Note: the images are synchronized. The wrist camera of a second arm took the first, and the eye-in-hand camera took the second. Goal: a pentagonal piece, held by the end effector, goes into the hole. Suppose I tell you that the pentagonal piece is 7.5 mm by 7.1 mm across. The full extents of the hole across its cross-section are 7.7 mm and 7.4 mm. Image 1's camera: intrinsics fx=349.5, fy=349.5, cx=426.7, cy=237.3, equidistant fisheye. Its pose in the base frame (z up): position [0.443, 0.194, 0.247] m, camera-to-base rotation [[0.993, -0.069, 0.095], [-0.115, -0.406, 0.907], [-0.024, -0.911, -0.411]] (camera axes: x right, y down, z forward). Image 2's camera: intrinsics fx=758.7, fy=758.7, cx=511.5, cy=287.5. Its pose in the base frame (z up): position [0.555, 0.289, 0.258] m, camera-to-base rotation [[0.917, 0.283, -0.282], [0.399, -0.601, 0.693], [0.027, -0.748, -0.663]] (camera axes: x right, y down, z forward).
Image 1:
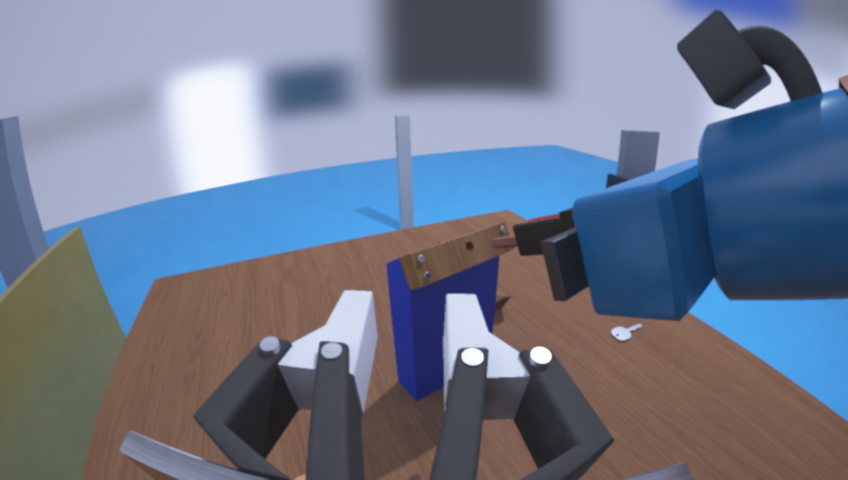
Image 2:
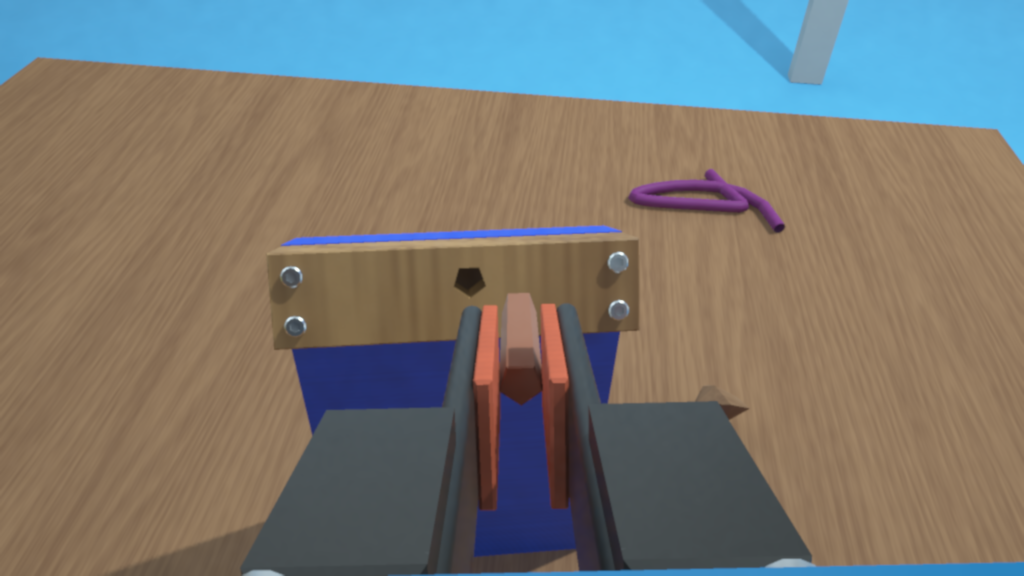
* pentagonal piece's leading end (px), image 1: [494, 243]
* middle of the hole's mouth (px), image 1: [469, 246]
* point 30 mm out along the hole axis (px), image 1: [497, 236]
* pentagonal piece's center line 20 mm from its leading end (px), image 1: [513, 241]
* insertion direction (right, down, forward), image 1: [-0.48, 0.23, 0.85]
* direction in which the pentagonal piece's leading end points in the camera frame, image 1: [-0.43, 0.08, 0.90]
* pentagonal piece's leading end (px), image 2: [518, 306]
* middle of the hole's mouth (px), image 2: [469, 281]
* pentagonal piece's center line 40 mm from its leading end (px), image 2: [520, 378]
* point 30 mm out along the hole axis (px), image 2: [476, 303]
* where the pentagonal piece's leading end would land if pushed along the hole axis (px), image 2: [512, 296]
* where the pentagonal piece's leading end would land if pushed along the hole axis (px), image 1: [482, 247]
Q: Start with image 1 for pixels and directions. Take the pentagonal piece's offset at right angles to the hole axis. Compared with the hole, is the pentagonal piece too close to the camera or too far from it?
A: Too far
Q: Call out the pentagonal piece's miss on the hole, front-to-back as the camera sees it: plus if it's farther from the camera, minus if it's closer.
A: +10.1 mm
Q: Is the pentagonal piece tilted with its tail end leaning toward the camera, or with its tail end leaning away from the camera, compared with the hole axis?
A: toward
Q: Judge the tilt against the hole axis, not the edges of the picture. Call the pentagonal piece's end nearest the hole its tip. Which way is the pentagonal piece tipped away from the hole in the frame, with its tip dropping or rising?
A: rising
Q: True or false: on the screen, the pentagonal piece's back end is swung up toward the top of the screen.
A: False
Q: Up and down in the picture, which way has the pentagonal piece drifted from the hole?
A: Down
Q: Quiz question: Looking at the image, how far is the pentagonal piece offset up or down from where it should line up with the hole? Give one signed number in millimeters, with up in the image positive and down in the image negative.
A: -3.8 mm
